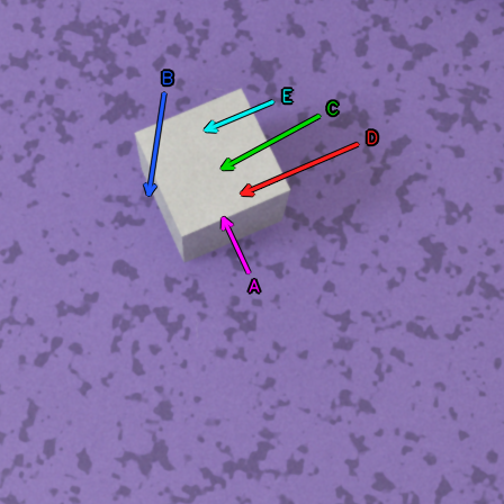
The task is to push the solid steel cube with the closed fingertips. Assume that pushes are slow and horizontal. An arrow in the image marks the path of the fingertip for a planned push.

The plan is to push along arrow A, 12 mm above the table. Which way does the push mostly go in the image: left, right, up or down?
up

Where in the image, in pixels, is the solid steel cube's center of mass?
[211, 178]

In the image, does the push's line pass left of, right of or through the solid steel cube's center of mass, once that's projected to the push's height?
Through it

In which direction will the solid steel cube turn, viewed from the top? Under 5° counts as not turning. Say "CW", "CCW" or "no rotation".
no rotation
